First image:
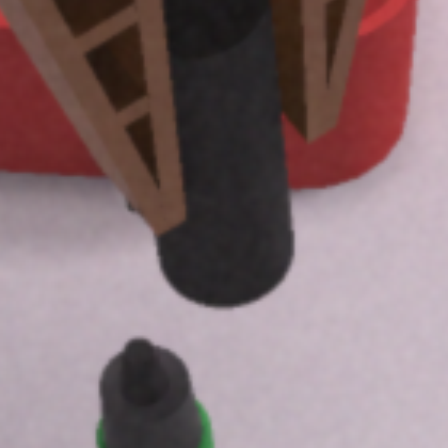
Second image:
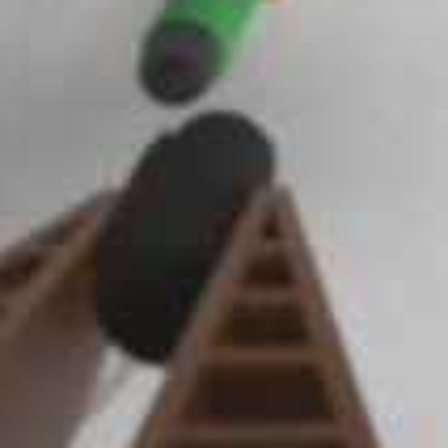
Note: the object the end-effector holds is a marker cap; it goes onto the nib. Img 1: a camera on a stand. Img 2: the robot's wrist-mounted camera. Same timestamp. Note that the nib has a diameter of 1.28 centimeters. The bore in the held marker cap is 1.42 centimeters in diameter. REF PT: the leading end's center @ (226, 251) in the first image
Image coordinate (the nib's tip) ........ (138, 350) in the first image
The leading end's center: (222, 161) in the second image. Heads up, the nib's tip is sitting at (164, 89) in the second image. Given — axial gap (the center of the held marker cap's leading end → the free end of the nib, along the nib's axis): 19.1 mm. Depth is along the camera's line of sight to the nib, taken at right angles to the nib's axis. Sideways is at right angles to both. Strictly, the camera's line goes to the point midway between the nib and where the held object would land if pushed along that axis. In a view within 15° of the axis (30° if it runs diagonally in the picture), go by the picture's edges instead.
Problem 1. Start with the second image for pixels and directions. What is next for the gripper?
Move the marker cap 12.3 mm to the left. Then push it straight on.
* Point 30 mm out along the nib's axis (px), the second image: (128, 152)
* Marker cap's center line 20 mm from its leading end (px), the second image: (202, 212)
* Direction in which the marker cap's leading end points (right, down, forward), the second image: [0.00, -0.36, 0.93]
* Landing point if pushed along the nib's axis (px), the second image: (237, 121)
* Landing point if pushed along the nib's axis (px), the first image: (237, 335)
